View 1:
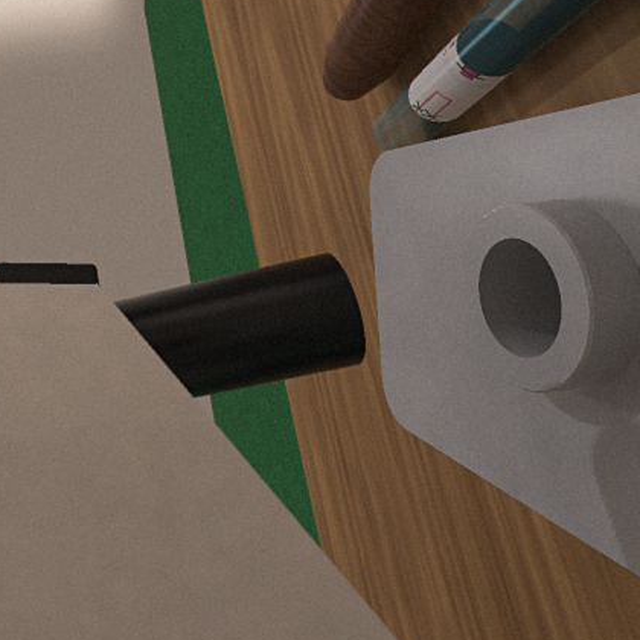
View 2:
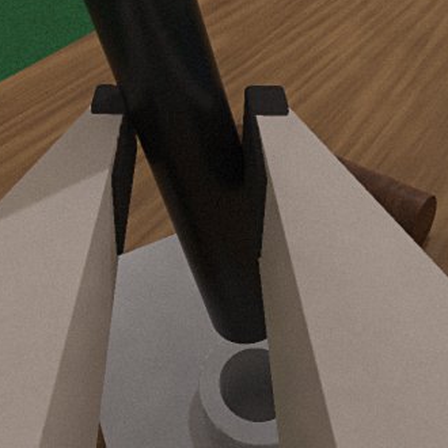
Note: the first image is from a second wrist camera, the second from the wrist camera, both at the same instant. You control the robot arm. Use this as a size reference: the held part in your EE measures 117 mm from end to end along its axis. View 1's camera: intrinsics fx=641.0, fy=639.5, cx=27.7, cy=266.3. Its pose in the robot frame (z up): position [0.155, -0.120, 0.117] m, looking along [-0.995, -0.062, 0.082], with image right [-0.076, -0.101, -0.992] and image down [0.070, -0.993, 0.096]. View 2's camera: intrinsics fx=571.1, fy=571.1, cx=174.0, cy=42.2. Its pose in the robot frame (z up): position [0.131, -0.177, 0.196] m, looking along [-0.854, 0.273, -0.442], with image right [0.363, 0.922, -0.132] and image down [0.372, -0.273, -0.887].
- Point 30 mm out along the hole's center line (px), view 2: x=248, y=305
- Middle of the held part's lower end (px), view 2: x=248, y=306
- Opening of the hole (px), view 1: x=516, y=297
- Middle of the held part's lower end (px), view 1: x=340, y=308
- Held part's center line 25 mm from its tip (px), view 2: x=223, y=233
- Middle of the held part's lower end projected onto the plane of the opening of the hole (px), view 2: x=256, y=377
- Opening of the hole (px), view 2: x=256, y=382
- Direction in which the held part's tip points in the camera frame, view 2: [0.29, 0.86, 0.42]

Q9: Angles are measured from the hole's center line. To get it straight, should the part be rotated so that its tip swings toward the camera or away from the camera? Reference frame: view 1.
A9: Away from the camera

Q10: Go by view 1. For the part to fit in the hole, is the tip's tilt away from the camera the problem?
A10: No

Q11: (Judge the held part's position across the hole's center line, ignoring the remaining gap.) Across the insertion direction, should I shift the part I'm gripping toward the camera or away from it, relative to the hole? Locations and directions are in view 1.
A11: I should shift it toward the camera.

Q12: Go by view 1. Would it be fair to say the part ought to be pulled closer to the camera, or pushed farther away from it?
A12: pulled

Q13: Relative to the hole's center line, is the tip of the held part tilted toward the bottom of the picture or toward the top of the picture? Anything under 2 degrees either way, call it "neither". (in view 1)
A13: Up

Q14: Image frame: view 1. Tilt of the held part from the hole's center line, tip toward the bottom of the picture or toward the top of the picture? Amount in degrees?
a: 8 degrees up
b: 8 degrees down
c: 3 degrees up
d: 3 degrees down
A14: a
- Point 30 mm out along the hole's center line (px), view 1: x=330, y=314
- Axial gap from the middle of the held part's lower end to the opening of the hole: 27.8 mm
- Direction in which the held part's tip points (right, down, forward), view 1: [0.96, -0.23, -0.16]
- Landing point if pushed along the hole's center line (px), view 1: x=510, y=293
